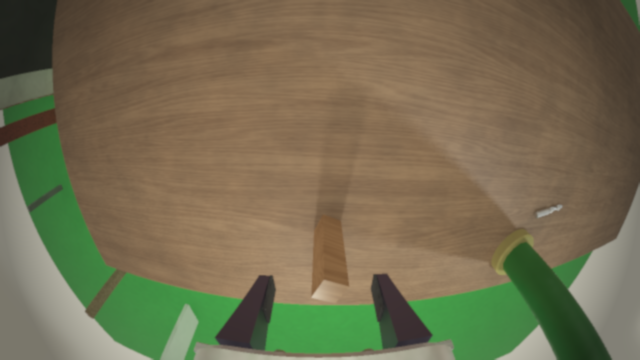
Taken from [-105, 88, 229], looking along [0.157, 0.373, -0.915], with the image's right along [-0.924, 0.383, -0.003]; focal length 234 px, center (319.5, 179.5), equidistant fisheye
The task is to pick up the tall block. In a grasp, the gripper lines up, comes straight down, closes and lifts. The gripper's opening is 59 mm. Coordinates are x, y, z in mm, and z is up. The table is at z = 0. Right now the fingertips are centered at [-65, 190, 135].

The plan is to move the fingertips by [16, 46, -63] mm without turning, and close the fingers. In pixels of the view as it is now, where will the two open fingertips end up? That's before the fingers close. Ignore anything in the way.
[293, 267] and [356, 266]

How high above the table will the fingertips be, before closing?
72 mm

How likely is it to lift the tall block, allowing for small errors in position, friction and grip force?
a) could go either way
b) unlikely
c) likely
c
